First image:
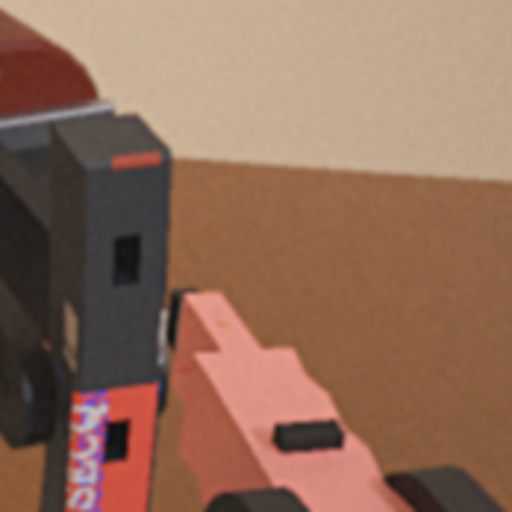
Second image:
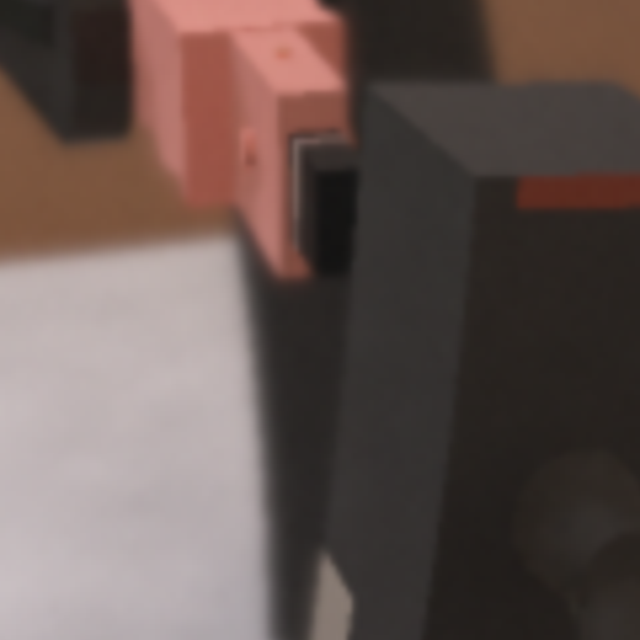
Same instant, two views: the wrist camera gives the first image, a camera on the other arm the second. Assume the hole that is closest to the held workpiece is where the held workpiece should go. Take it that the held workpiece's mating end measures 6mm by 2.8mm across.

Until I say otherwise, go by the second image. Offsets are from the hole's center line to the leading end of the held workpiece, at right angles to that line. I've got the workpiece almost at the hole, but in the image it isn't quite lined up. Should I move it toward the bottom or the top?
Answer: bottom
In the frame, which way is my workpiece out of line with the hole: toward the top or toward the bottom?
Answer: top
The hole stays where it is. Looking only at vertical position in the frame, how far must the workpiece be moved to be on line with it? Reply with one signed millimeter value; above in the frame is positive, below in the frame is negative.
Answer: -1.7 mm
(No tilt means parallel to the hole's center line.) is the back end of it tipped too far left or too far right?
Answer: right
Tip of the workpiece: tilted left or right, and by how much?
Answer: Left by 2°
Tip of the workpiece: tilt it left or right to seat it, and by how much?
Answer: Right by 2°
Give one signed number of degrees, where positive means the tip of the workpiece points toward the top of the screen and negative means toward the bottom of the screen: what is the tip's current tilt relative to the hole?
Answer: -2
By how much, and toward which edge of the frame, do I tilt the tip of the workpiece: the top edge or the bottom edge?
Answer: 2° toward the top edge
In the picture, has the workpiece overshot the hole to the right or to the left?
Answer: It has overshot to the left.
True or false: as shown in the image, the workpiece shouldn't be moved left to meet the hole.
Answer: True
